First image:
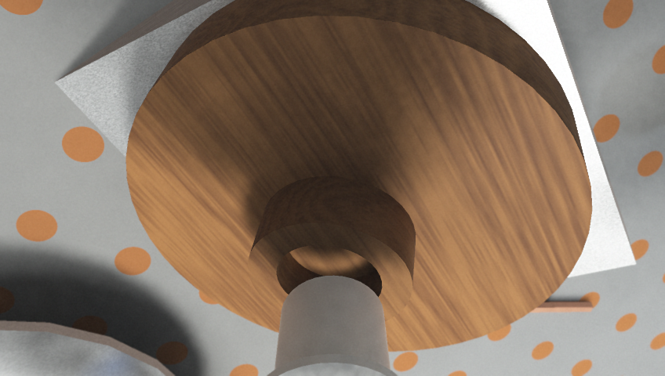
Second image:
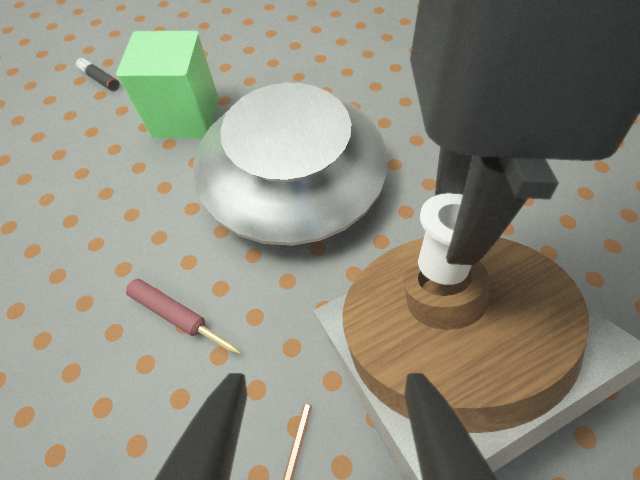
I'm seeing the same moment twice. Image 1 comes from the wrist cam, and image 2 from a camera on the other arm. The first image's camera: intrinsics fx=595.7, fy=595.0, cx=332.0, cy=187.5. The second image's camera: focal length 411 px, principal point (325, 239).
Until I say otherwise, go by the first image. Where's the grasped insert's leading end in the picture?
(332, 317)
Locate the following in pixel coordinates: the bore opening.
(328, 280)
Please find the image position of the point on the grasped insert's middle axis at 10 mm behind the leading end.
(332, 349)
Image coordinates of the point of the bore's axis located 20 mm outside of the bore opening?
(313, 357)
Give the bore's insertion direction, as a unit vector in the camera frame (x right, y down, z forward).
[0.15, -0.68, 0.72]
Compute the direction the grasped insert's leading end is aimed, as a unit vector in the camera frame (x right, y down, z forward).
[0.00, -0.47, 0.88]
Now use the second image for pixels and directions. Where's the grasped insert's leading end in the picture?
(443, 265)
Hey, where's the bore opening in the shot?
(444, 277)
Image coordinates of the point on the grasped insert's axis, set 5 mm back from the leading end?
(445, 257)
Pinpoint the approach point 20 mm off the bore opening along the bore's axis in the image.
(441, 243)
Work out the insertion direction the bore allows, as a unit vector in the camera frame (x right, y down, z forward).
[0.23, 0.79, 0.57]
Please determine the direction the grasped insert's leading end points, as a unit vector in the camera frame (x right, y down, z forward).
[-0.02, 0.70, 0.71]
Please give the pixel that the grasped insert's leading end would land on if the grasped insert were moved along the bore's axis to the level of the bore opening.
(444, 280)
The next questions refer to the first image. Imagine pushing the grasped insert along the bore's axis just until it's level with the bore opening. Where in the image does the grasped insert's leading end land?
(338, 282)
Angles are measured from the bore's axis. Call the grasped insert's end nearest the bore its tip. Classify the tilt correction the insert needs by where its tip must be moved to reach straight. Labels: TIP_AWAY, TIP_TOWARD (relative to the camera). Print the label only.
TIP_TOWARD
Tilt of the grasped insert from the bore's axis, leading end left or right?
left
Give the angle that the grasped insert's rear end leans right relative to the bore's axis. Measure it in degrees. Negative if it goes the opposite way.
7
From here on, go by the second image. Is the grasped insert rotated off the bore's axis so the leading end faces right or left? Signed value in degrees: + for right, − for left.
-16
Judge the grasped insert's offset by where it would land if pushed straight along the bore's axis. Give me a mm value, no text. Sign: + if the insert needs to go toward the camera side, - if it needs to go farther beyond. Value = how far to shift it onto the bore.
-2.3
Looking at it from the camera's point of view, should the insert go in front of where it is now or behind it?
behind
